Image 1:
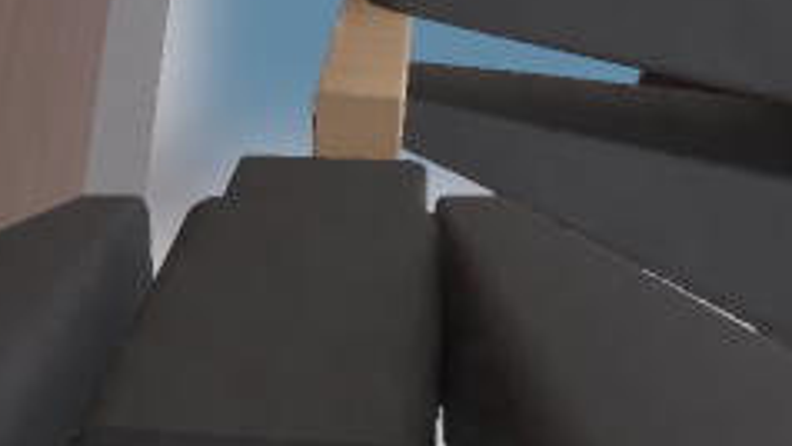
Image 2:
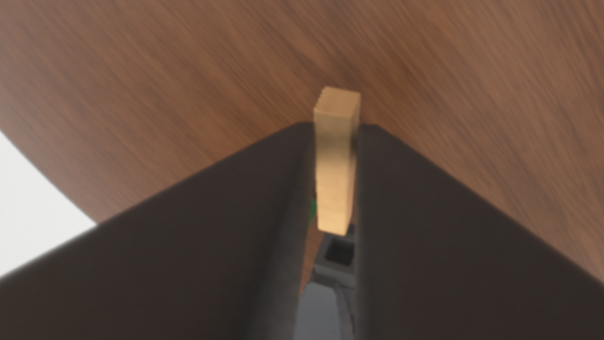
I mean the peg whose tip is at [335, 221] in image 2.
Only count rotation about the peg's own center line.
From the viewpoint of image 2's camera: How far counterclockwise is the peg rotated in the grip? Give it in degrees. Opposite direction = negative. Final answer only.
-13.2

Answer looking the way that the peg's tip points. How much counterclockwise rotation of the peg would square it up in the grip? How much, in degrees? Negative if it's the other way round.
13.2

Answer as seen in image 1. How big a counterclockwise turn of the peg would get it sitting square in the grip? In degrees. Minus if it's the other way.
-13.2

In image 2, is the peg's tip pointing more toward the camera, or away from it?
Away

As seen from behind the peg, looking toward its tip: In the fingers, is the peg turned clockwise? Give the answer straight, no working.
Yes

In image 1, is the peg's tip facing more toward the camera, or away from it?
Toward
